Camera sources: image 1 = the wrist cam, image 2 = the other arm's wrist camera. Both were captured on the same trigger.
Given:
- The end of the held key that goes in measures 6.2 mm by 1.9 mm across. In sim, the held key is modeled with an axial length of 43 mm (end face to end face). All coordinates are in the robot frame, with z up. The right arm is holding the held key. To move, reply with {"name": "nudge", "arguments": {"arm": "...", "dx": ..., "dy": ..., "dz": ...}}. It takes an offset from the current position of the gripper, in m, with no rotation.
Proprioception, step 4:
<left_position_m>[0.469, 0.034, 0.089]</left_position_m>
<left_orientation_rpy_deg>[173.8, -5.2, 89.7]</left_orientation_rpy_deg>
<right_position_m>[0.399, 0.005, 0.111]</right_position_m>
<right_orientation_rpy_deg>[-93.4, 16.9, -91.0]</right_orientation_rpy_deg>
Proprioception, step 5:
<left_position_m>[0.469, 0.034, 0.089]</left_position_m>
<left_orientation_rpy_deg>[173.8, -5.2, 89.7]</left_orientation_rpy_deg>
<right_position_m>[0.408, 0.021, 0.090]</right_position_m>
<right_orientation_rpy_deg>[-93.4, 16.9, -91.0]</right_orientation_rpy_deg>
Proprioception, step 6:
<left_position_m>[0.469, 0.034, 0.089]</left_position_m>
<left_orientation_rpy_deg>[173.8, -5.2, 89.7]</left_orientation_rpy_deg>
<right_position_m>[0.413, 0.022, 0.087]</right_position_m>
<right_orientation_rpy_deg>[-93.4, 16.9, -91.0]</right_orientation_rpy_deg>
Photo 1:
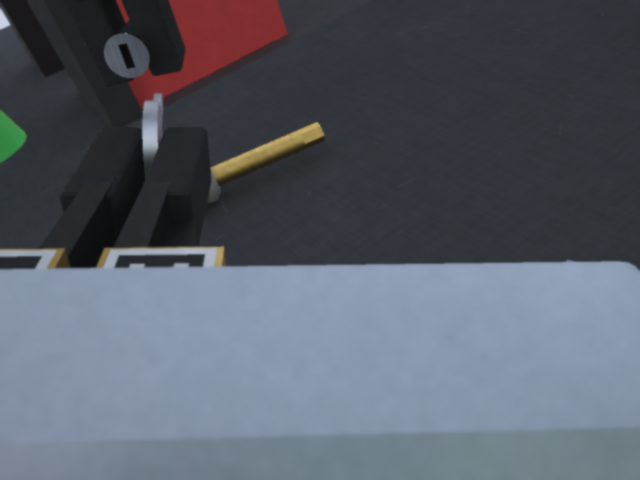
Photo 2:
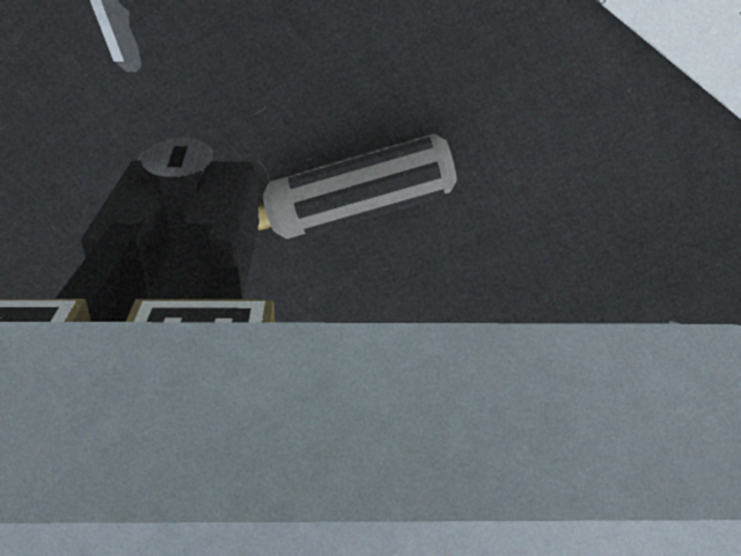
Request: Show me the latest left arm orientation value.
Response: [173.8, -5.2, 89.7]

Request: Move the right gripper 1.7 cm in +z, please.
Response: {"name": "nudge", "arguments": {"arm": "right", "dx": 0.000, "dy": 0.000, "dz": 0.017}}
